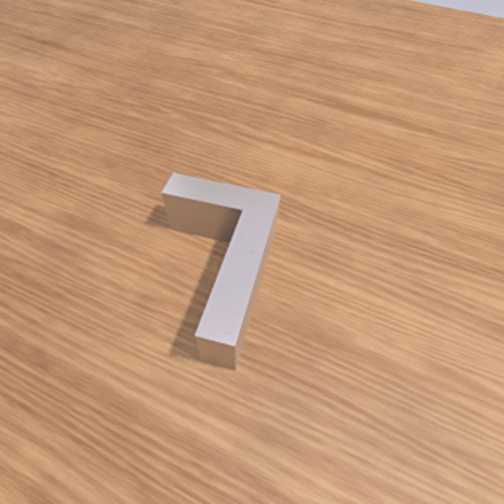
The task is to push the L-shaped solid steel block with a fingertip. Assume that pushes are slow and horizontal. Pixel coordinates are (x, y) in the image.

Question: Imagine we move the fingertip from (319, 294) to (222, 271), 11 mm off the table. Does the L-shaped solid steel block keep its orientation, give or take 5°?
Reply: No
